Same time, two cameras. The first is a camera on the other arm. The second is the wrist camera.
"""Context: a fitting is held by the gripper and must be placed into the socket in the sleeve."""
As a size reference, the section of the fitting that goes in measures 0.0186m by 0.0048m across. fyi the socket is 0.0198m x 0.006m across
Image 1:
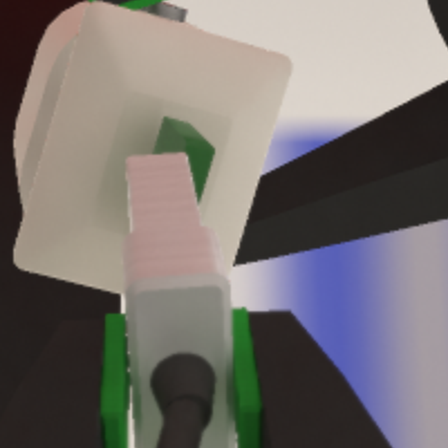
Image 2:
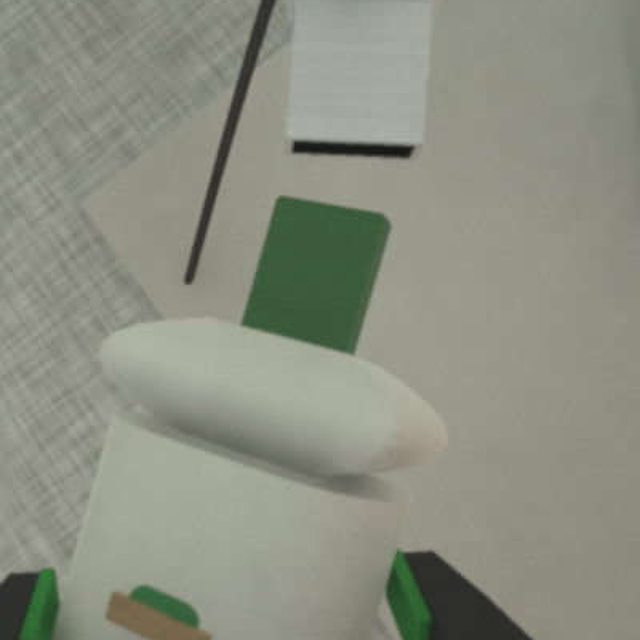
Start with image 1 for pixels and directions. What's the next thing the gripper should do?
Swing the fitting's rear end 6° right and 11° toward the camera, pivoting on its tip. Twist it 21° clockwise, as seen from its rear end. Shift the fitting 3.9 mm left and 2.9 mm toward the camera. Then push it straight in.
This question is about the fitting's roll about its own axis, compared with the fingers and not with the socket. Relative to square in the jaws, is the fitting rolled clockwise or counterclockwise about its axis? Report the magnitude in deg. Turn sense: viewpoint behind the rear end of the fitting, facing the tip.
Counterclockwise, 27°
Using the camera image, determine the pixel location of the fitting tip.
(183, 204)
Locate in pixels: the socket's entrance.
(160, 227)
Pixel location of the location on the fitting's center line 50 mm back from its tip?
(140, 140)
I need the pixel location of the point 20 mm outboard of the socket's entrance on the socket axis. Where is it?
(151, 167)
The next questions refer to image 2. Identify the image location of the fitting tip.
(334, 207)
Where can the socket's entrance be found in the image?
(351, 149)
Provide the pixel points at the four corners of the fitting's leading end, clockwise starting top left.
(280, 195), (383, 213), (390, 220), (289, 202)
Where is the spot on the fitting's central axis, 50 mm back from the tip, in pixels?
(249, 503)
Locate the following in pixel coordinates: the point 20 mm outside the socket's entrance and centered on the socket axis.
(343, 267)
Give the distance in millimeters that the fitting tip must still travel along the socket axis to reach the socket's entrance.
11.3 mm
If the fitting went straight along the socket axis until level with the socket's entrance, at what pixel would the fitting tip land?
(339, 139)
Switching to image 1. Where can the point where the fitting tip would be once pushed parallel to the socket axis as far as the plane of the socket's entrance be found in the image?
(190, 240)
